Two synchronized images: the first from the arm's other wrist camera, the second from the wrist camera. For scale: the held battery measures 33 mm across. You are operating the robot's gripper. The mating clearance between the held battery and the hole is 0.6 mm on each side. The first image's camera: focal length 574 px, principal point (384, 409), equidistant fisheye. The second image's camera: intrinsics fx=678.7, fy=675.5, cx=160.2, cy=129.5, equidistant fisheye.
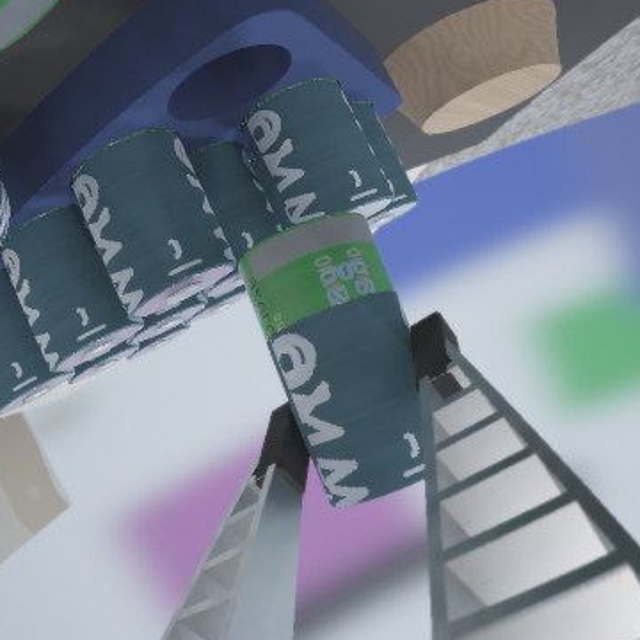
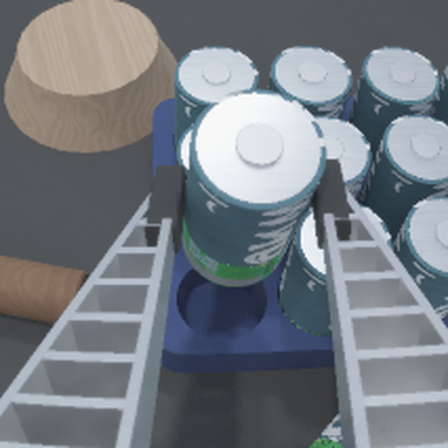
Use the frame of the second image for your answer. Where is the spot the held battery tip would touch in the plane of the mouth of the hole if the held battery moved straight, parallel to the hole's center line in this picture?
(224, 299)
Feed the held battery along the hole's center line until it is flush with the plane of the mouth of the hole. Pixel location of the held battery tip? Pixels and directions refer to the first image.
(226, 86)
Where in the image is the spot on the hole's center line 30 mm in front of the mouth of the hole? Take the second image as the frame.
(227, 261)
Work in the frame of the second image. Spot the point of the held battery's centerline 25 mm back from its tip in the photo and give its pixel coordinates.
(242, 206)
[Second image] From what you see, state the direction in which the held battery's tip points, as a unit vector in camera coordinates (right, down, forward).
[0.00, 0.50, 0.87]
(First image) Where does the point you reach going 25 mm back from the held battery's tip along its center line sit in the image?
(339, 338)
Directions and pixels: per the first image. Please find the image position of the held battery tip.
(302, 243)
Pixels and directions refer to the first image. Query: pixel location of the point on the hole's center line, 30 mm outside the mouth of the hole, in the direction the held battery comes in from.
(277, 182)
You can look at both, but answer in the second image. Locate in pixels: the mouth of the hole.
(222, 298)
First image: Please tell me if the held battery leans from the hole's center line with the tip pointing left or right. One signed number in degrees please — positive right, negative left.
4
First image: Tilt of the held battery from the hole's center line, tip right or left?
right
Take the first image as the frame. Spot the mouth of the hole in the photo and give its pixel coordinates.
(230, 84)
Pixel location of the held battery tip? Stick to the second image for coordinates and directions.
(234, 237)
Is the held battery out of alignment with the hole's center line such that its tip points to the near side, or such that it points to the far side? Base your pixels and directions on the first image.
far side
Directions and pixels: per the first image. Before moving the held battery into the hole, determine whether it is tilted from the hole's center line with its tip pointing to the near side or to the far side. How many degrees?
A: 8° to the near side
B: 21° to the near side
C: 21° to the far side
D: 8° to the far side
D
